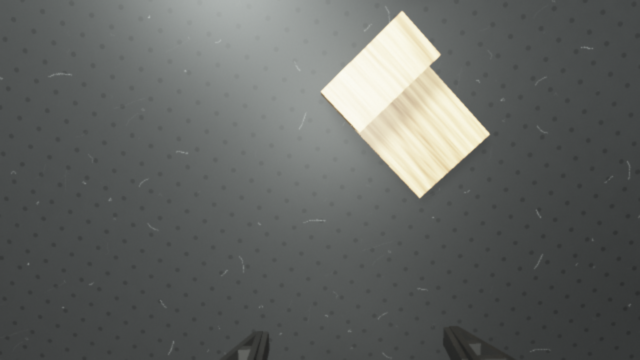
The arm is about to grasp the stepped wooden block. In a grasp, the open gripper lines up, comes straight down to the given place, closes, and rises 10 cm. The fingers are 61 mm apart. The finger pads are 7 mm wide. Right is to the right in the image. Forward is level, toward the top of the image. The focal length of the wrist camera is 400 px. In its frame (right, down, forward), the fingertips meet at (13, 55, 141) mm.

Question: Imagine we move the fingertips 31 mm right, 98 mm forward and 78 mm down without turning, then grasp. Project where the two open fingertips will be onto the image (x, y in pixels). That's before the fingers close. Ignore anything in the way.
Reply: (346, 71) and (468, 67)

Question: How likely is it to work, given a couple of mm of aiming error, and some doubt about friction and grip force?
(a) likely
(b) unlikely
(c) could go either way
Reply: b

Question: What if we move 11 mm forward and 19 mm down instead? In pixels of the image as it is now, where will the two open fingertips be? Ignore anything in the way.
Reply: (274, 286) and (430, 282)

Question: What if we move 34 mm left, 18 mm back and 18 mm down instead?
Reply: (192, 355) and (343, 351)
